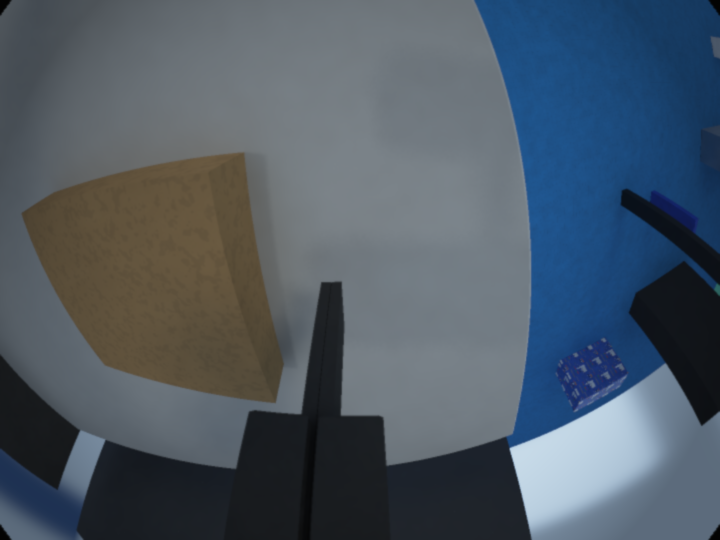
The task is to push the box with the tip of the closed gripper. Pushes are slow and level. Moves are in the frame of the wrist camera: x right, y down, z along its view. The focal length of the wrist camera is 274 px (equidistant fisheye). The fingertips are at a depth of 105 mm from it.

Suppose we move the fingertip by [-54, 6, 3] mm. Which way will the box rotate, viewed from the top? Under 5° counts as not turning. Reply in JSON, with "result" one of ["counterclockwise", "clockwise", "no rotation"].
{"result": "no rotation"}
